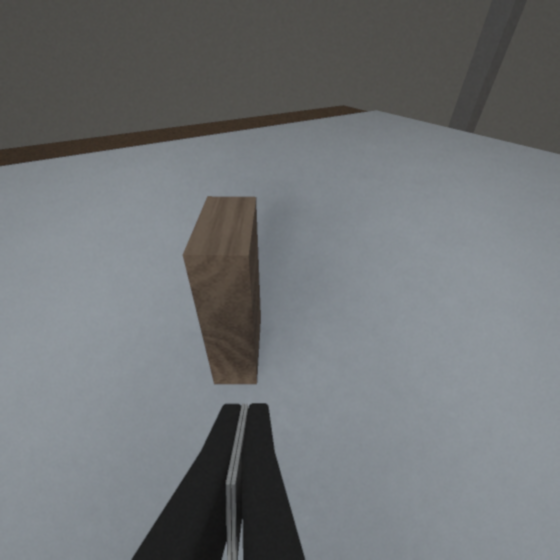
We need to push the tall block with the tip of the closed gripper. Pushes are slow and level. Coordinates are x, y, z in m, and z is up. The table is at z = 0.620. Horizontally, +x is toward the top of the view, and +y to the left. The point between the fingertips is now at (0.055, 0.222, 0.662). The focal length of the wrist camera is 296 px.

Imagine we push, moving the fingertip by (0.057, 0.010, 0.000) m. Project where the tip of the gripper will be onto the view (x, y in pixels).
(236, 318)

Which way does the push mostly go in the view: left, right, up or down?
up

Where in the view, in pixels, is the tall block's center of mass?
(233, 296)

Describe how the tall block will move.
It slides along with almost no turn.

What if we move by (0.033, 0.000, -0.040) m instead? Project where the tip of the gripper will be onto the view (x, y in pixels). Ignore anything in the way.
(255, 400)
